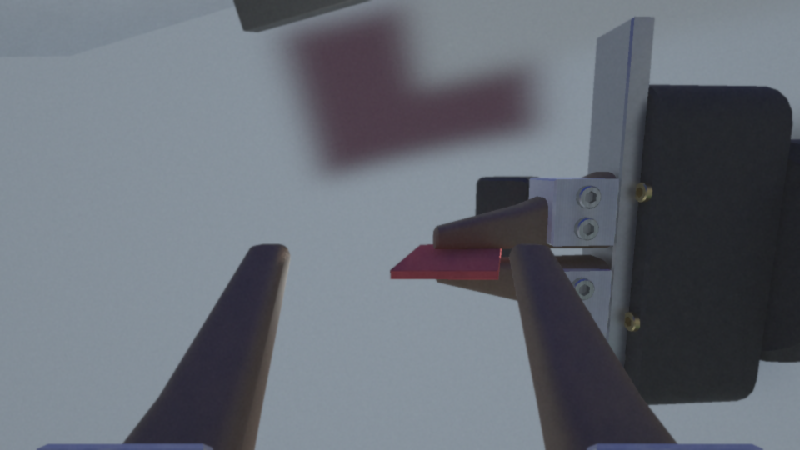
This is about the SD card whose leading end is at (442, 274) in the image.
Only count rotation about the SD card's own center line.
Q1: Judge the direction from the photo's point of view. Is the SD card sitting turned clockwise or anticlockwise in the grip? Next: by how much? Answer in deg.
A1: 4° anticlockwise
